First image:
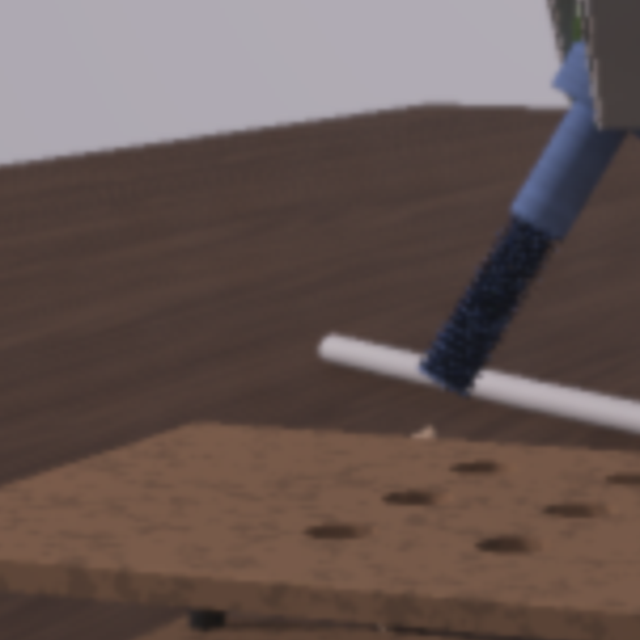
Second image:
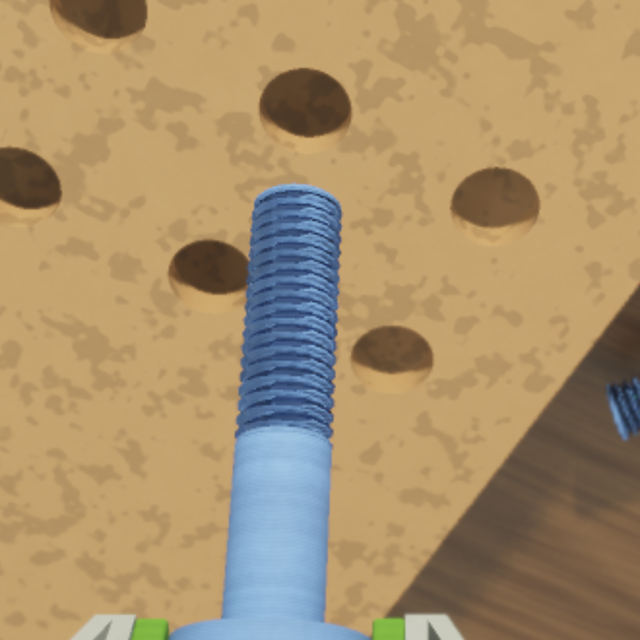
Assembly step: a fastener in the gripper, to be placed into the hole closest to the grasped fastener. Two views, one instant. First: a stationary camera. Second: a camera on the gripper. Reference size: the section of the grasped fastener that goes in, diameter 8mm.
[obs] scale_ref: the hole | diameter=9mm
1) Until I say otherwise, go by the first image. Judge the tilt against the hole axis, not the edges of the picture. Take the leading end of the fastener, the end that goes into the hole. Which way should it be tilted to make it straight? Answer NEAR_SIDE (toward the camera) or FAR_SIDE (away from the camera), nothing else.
FAR_SIDE

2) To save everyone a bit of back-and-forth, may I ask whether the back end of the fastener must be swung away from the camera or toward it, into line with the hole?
Toward

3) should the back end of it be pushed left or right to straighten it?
left

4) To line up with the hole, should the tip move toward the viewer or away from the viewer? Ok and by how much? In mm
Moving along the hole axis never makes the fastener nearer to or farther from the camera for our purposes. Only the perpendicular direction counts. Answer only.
Toward, 0.4 mm
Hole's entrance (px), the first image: [417, 498]
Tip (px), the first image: [442, 383]
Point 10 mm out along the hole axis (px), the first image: [419, 415]
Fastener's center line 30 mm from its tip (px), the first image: [568, 172]
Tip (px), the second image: [297, 205]
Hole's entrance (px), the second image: [305, 111]
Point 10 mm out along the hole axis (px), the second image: [298, 157]
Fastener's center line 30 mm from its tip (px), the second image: [278, 537]
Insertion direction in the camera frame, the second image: [0.00, -0.52, 0.85]
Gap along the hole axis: 13.9 mm
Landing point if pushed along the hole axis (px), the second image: [307, 137]
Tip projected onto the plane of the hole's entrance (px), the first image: [439, 497]

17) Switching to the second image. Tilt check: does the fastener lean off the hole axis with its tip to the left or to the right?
Left

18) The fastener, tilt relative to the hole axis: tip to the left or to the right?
Left
